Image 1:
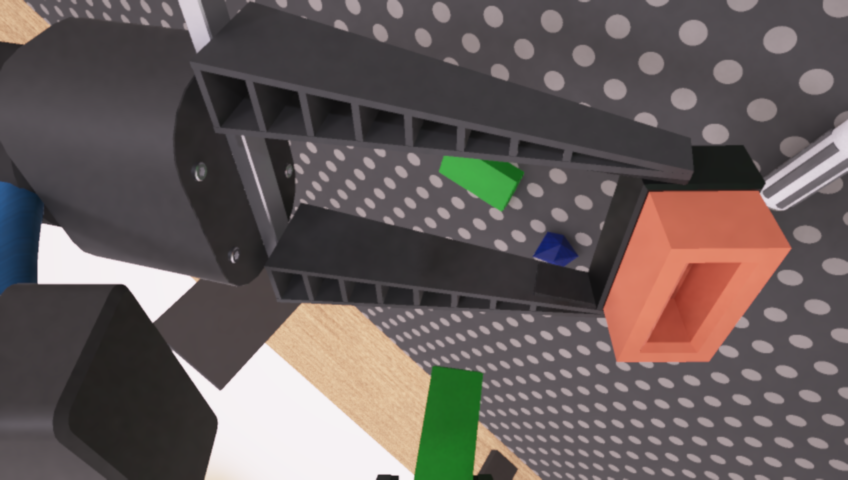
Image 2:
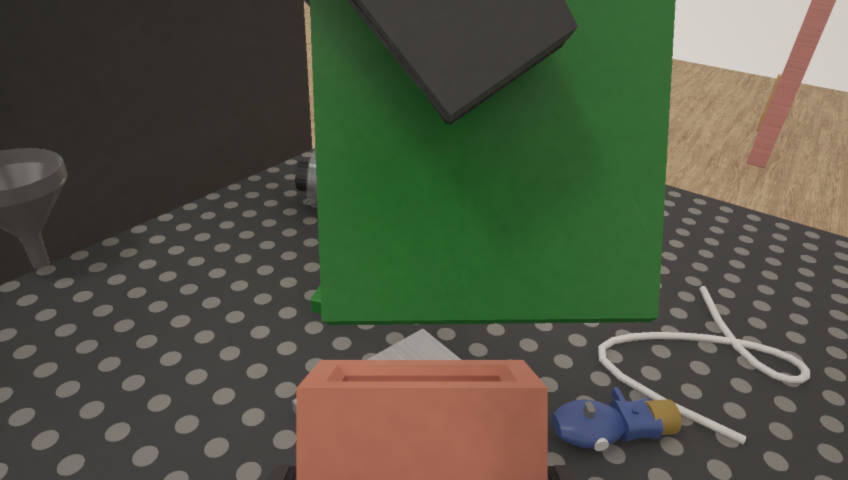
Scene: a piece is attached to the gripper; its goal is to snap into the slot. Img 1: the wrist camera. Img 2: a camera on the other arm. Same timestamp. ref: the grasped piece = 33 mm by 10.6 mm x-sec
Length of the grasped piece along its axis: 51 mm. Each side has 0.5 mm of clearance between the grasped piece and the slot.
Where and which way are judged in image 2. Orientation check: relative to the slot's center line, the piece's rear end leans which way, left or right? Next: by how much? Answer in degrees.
0°
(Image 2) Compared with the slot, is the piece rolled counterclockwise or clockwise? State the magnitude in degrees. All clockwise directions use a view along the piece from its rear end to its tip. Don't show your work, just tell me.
0°
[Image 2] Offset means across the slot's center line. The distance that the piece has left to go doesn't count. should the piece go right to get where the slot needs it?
no
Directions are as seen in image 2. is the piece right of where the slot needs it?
yes
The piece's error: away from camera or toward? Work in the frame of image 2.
Toward the camera.
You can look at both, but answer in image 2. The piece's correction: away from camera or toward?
Away from the camera.
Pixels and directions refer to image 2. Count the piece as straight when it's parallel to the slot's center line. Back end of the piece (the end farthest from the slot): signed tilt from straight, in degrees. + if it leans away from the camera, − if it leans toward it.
-9°
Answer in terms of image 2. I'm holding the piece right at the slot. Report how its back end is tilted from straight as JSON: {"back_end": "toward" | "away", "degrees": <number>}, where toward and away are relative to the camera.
{"back_end": "toward", "degrees": 9}
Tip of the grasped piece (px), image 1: [455, 403]
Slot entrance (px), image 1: [692, 312]
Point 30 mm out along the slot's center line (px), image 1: [738, 434]
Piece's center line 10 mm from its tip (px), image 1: [450, 446]
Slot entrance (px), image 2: [421, 372]
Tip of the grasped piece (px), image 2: [483, 310]
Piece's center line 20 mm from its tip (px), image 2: [485, 121]
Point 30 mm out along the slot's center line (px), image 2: [421, 230]
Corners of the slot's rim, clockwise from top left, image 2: [345, 366], [498, 366], [506, 379], [337, 379]
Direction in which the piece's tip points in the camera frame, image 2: [0.01, 0.99, 0.15]
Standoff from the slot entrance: 20 mm
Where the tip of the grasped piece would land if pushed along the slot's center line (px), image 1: [453, 328]
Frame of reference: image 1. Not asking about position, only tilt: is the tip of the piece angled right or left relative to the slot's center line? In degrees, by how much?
Right, 8°
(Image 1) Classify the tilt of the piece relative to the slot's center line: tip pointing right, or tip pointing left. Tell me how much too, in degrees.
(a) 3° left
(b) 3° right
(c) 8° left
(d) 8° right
d
